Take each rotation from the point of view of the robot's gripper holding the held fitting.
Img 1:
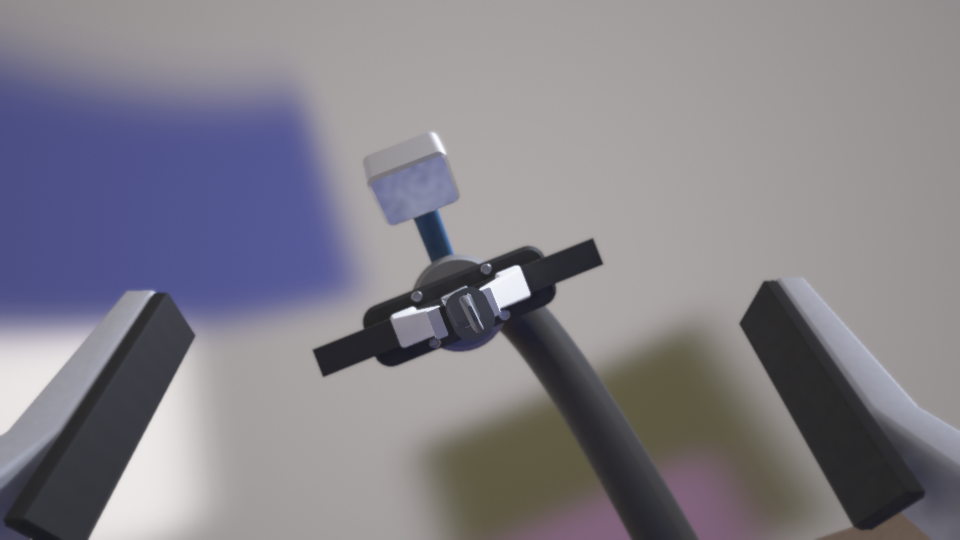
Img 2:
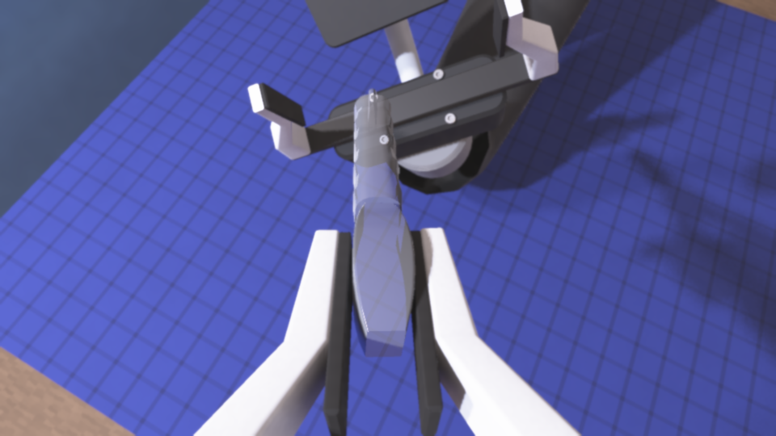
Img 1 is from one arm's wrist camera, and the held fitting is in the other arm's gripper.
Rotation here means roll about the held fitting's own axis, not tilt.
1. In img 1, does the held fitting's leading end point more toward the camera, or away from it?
Toward

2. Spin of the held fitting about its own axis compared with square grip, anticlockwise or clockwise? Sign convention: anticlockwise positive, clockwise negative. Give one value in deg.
-4
